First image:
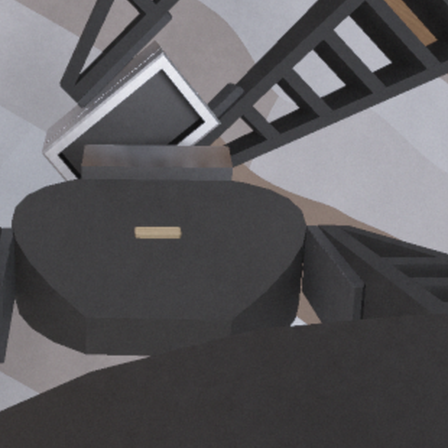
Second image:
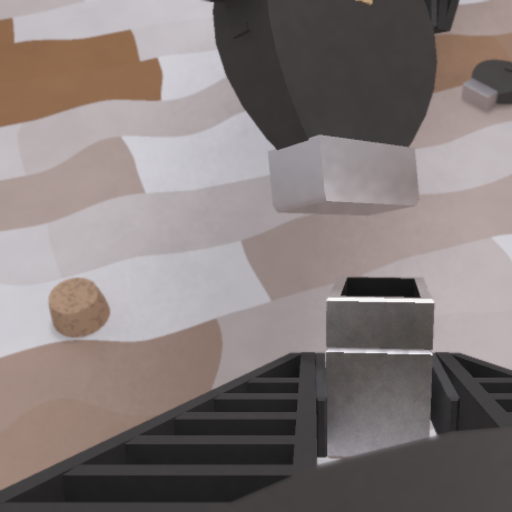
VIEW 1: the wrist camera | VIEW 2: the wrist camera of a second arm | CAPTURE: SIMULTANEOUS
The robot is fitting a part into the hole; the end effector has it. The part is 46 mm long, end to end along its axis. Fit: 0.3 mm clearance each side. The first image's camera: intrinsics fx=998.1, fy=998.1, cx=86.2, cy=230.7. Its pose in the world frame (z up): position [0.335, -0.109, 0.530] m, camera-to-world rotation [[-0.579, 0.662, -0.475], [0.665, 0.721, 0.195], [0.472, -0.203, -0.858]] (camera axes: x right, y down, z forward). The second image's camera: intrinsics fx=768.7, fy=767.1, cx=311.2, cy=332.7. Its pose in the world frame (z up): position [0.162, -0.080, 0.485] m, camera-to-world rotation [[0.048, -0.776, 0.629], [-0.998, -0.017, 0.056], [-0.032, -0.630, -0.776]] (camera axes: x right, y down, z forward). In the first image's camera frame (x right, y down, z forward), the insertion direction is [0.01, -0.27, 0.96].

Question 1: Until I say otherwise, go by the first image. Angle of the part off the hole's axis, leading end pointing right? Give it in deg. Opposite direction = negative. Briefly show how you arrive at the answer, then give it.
Leading end at x=155, y=176
30 mm back along its center line: x=157, y=270
If it were straight, that would be at x=170, y=228
The difference has a component of 12.0 px left
At about 7.99 px/mm, that's 12.0 / 7.99 = 1.5 mm
Its back end leans asin(1.5 / 30) = 3° that way, so its leading end points right
Answer: 3

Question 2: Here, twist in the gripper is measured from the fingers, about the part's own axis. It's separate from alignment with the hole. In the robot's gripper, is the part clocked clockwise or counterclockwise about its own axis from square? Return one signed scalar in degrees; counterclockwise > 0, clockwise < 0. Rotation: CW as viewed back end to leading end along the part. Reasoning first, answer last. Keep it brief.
Across its leading end, its midline runs from x=89, y=175 to x=222, y=177
Square in the fingers, that would run from x=89, y=175 to x=222, y=177
So it's rolled about 0°
Answer: 0

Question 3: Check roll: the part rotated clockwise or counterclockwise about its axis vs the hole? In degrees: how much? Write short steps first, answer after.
Across its leading end, its midline runs from x=89, y=175 to x=222, y=177
Matched to the hole, that would run from x=104, y=214 to x=209, y=137
So it's rolled about 40° clockwise
Answer: 40 degrees clockwise

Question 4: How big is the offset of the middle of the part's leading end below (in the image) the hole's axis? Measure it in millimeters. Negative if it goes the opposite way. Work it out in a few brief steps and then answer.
Leading end at x=155, y=176, hole at x=130, y=138
Gap along the axis ≈ 11.9 mm
Pushed straight in, it lands at x=151, y=161
Its miss has a component of 22.5 px down in the image
Scale that way ≈ 6.01 px/mm
Offset = 22.5 / 6.01 = 3.7 mm
Answer: 3.7

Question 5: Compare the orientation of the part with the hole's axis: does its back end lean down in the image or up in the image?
down

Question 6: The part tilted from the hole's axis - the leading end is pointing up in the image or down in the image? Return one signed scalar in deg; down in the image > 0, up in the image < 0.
-11

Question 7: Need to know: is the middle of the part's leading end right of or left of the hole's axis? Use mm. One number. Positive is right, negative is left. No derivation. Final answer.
3.4

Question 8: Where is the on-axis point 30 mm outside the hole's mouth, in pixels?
x=138, y=178

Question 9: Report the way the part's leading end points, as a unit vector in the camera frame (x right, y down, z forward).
[0.06, -0.44, 0.89]

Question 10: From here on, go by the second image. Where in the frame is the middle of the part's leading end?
x=349, y=209

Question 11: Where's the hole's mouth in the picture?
x=380, y=286

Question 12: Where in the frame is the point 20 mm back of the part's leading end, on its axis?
x=337, y=77

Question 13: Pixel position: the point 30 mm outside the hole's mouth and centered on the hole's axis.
x=385, y=85

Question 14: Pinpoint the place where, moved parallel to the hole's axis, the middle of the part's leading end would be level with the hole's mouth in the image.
x=347, y=285
